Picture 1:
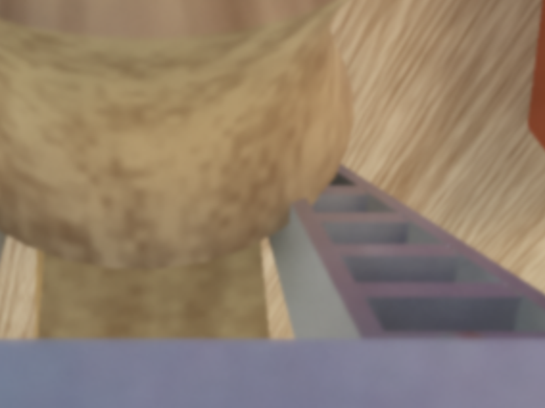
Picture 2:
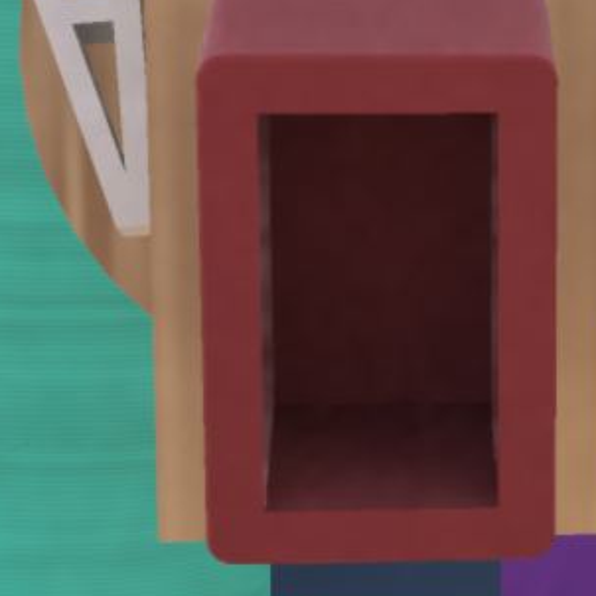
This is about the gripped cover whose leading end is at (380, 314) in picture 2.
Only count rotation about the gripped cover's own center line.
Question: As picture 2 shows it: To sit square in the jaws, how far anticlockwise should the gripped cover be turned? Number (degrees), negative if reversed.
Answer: +5
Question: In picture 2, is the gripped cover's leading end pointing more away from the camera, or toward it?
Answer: Toward
